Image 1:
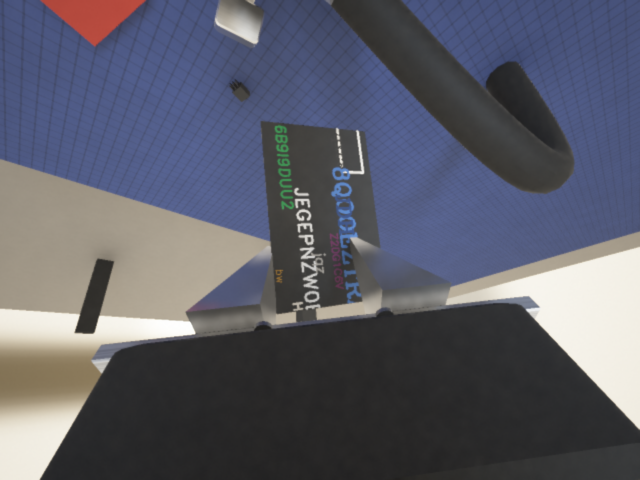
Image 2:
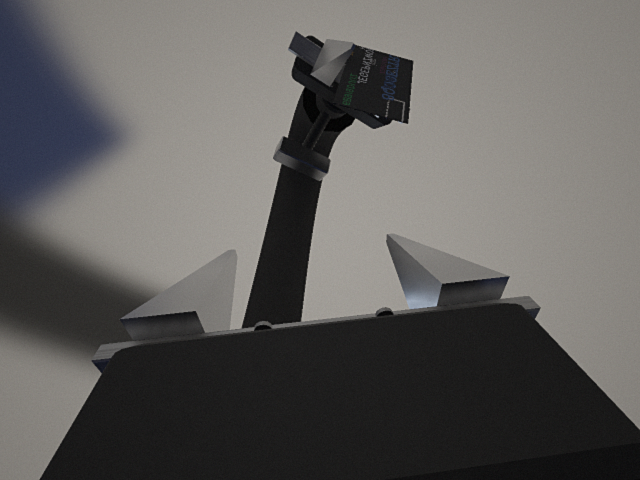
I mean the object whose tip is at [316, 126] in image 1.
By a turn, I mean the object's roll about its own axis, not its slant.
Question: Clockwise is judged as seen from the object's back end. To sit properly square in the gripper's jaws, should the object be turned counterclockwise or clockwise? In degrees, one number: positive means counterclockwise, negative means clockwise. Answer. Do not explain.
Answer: 18
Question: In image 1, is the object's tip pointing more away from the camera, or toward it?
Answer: away
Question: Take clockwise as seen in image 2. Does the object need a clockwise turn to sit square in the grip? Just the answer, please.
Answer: yes
